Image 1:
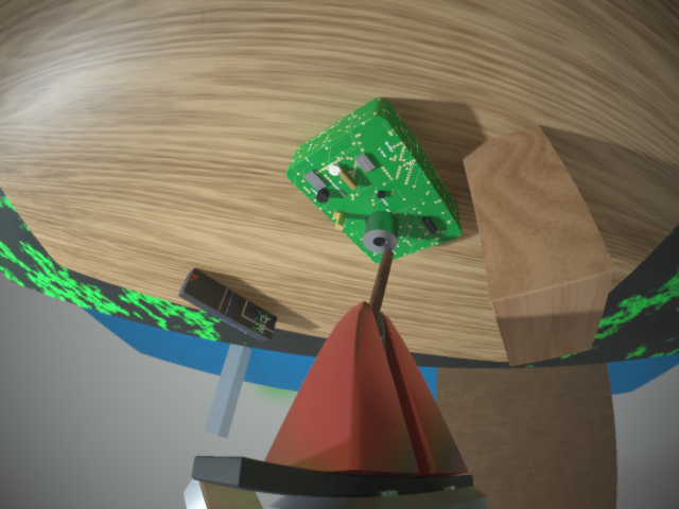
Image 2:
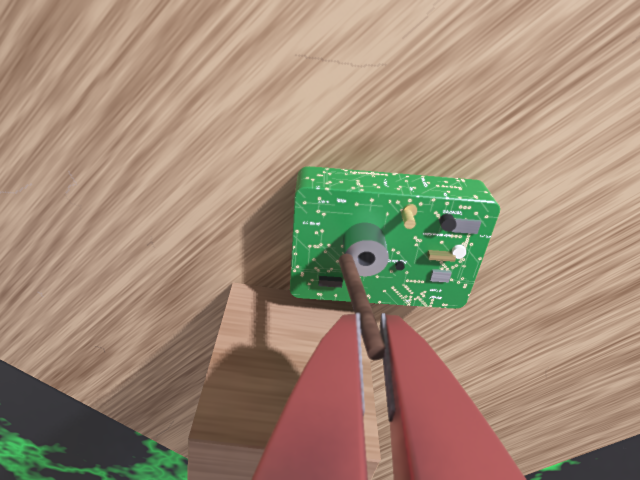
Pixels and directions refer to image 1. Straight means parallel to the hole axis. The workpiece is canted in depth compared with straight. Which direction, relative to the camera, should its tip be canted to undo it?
Toward the camera

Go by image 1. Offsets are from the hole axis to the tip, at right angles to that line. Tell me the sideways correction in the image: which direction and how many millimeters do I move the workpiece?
Left, 4.3 mm

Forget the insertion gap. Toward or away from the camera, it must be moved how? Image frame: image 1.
Toward the camera

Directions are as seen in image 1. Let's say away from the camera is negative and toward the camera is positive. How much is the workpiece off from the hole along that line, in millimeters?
-6.2 mm

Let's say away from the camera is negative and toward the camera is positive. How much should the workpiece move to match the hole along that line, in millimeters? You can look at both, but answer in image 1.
+6.2 mm

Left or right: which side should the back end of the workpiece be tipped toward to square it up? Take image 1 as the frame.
Right
